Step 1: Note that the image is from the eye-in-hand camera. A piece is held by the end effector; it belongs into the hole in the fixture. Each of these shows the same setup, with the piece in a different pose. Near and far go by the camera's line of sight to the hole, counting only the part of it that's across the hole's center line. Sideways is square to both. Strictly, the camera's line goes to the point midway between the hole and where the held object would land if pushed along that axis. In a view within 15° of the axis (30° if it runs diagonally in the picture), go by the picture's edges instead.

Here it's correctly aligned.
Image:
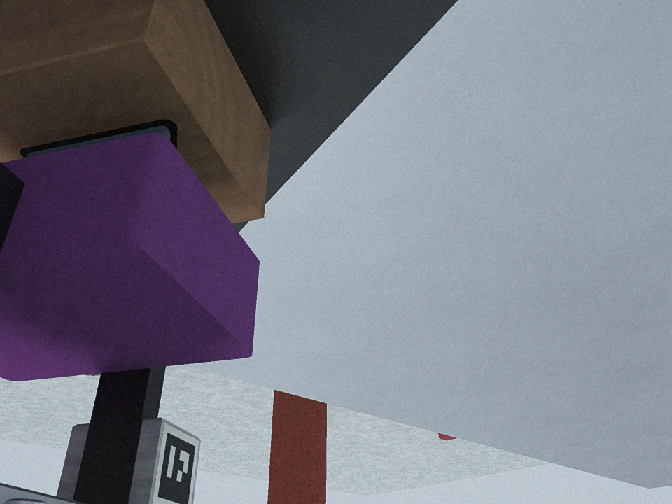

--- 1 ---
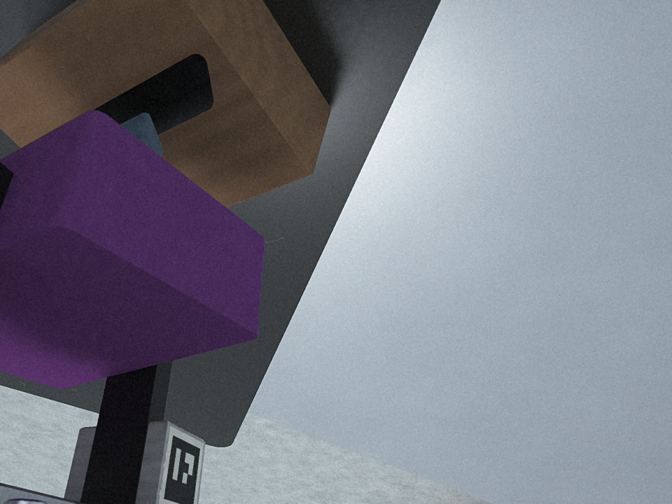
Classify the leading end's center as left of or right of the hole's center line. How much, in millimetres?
left, 3 mm
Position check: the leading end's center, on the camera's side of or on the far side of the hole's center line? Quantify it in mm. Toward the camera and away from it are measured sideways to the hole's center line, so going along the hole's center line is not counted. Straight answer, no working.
far side, 5 mm
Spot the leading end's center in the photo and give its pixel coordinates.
x=107, y=153

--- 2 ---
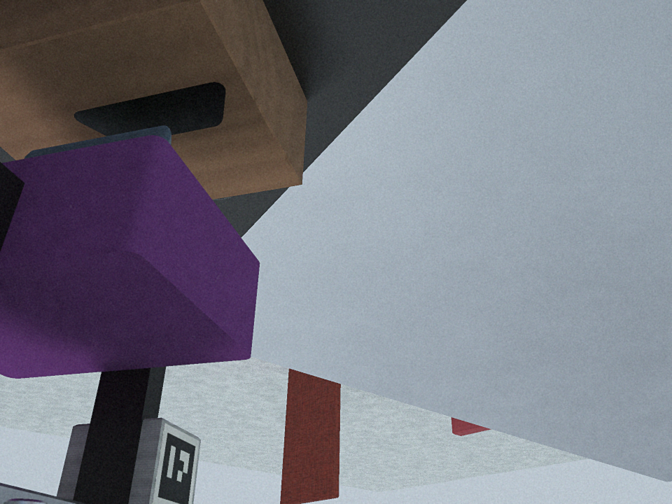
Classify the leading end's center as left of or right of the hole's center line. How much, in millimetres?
left, 8 mm
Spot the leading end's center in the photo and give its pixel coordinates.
x=108, y=152
